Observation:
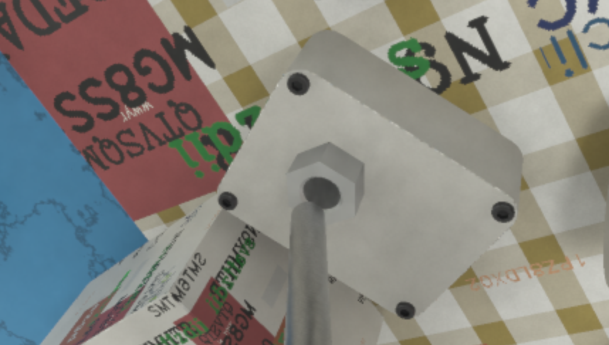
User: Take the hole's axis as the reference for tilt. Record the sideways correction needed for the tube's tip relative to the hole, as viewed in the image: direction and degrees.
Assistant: Right, 10.7°
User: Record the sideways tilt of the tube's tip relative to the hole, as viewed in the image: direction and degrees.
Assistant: Left, 10.7°
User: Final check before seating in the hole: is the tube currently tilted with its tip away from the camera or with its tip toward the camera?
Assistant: It is tilted with its tip 19.3° away from the camera.
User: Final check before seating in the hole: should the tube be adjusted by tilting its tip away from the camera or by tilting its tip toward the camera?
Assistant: It should be adjusted by tilting its tip 19.3° toward the camera.
